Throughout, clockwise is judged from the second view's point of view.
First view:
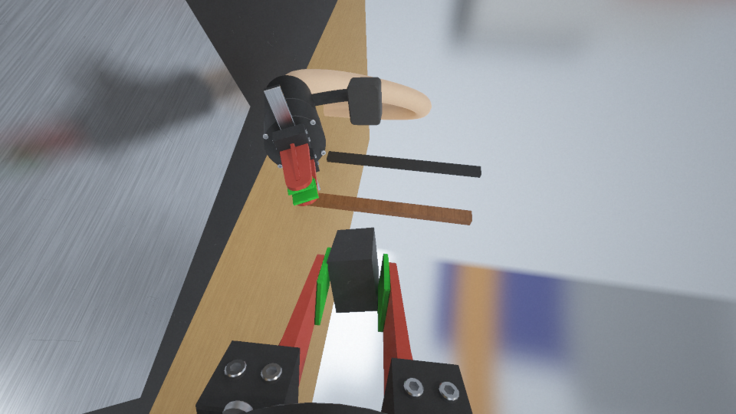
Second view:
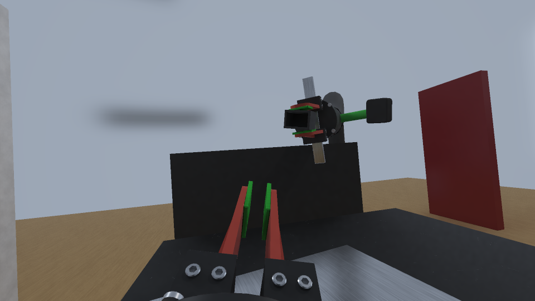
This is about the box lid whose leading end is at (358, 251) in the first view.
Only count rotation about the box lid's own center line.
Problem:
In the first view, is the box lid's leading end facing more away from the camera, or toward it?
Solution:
Away

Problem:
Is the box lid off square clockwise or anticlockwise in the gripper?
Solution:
Clockwise
